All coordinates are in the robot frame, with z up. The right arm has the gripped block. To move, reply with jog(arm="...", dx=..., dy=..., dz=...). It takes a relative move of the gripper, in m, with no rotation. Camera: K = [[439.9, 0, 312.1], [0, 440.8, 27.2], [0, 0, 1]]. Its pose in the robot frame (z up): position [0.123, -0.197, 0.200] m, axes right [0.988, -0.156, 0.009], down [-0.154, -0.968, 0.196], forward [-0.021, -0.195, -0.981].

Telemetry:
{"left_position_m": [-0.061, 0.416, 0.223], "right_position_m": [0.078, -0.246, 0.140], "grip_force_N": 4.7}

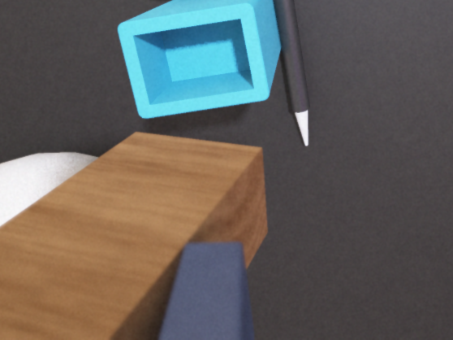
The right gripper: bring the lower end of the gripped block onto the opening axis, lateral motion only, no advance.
jog(arm="right", dx=-0.009, dy=0.017, dz=0.000)
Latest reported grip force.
4.7 N
